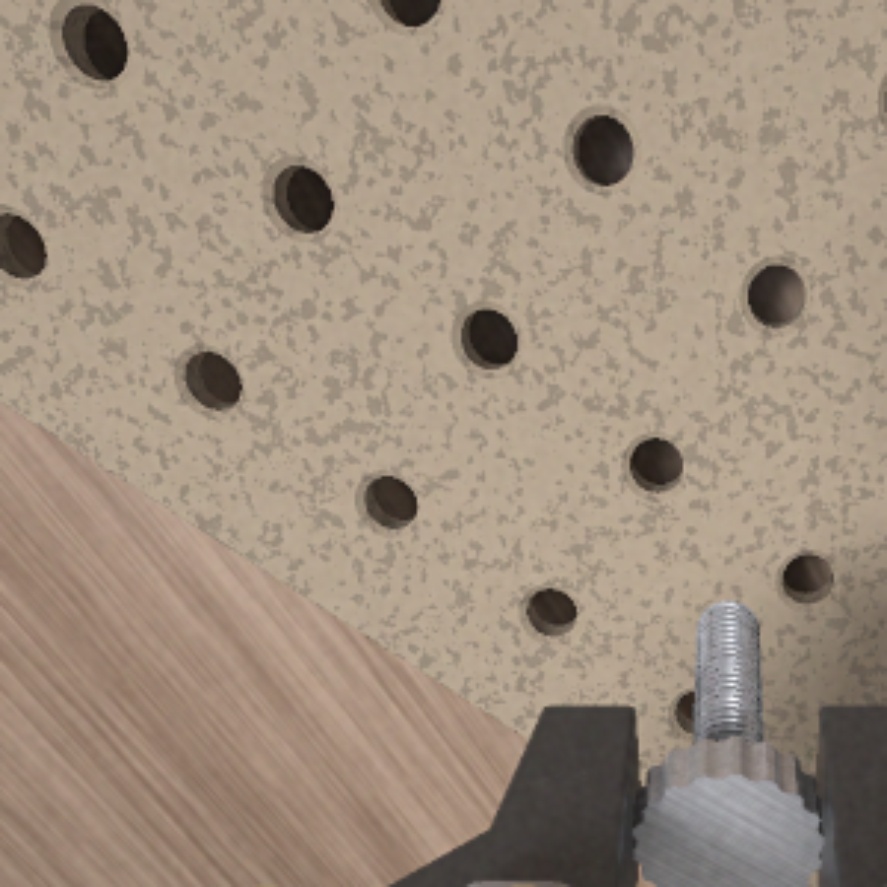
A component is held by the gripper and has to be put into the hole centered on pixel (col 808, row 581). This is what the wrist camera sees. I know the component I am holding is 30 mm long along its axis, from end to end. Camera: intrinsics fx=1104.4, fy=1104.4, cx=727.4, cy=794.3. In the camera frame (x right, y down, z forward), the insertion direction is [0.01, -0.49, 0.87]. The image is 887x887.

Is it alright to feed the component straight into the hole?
No. Tilt the component's tail end 12.0° toward the viewer, pivoting on its leading end. Shift the component 9.3 mm to the right and 13.7 mm away from the viewer. Then guide it straight in.
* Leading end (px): (728, 626)
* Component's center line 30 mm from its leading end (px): (728, 847)
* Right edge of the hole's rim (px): (834, 579)
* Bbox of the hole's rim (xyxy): [782, 556, 834, 606]
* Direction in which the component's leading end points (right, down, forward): [0.00, -0.66, 0.75]
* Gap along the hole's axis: 51.6 mm
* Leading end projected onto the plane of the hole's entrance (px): (732, 490)
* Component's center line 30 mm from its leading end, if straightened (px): (723, 777)
